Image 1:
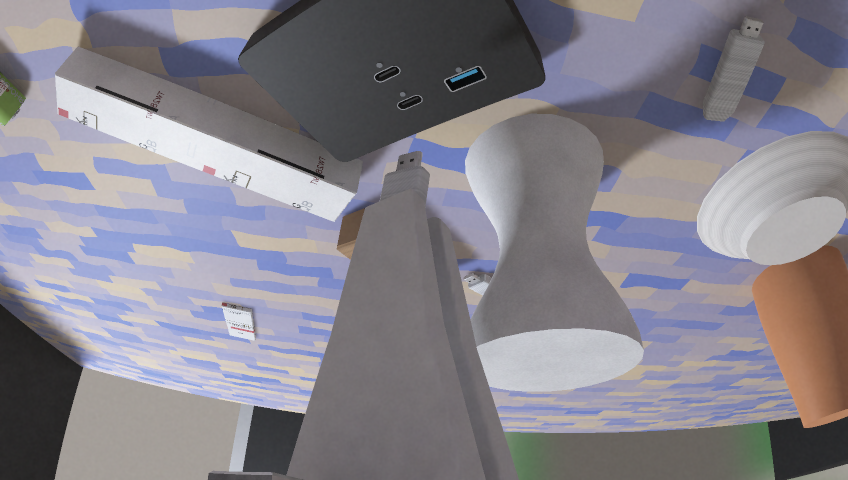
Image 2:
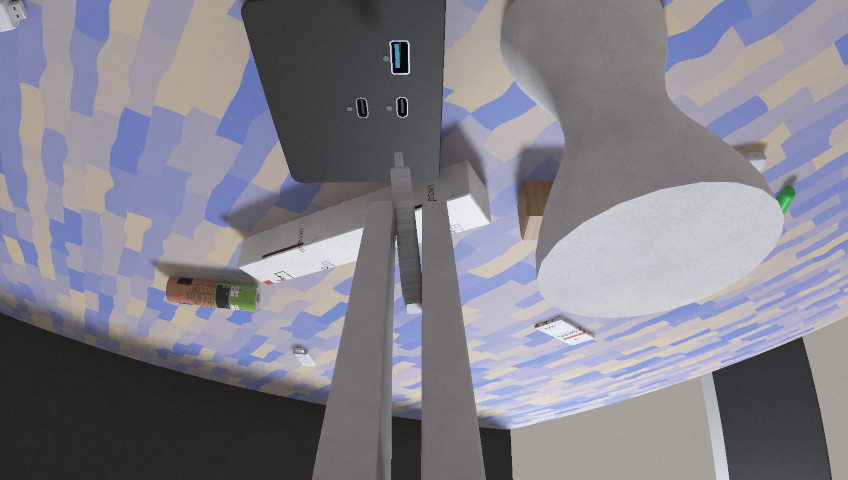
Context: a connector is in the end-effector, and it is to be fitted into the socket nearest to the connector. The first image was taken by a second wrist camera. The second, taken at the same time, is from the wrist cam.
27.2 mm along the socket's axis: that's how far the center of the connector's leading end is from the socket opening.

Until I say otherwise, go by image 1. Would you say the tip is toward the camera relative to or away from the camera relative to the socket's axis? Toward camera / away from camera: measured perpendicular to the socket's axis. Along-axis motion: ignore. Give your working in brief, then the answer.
Image 1: tip at [410, 154], socket at [409, 102]
Image 2: tip at [398, 158], socket at [402, 107]
Let g be the gap along the axis, d the offset away from image 1's camera, and s the offset to the right in image 1
s ≈ 2.4 mm
In image 1 it looks 15.7 mm out along the axis: 0.64 g + 0.77 d - 0.01 s = 15.7
In image 2 it looks -0.3 mm across the axis (right is positive): 0.83 d + 0.55 s = -0.3
Solving: g = 26.9 mm, d = -2.0 mm
Final answer: Toward

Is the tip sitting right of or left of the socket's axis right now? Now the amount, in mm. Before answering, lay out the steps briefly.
Tip at [410, 154], socket at [409, 102]
Gap along the axis ≈ 27.2 mm
Pushed straight in, it lands at [417, 98]
Its miss has a component of 6.8 px right
Scale that way ≈ 2.91 px/mm
Offset = 6.8 / 2.91 = 2.3 mm
Final answer: Right, 2.3 mm

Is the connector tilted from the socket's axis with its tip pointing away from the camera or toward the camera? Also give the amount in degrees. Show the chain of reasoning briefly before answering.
Tip at [410, 154]
10 mm back along its center line: [405, 182]
If it were straight, that would be at [407, 179]
The difference has a component of 3.9 px away from the camera
At about 2.25 px/mm, that's 3.9 / 2.25 = 1.7 mm
Its back end leans asin(1.7 / 10) = 10° that way, so its tip points toward the camera
Final answer: Toward, 10 degrees

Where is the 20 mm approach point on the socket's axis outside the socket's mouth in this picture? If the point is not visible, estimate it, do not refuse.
[404, 142]

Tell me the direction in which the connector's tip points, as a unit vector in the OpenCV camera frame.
[0.13, -0.90, 0.41]

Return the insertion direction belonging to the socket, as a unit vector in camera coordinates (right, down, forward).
[0.06, -0.82, 0.56]

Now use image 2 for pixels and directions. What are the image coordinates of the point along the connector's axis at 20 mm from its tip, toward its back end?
[404, 216]

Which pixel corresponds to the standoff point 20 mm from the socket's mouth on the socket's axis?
[400, 148]

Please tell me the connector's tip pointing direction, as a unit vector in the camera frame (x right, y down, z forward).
[-0.11, -0.91, 0.40]

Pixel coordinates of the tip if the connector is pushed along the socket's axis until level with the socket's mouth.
[401, 100]

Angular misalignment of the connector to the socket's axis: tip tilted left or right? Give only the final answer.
Left

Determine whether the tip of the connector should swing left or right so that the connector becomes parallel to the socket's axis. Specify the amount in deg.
Right, 7 degrees
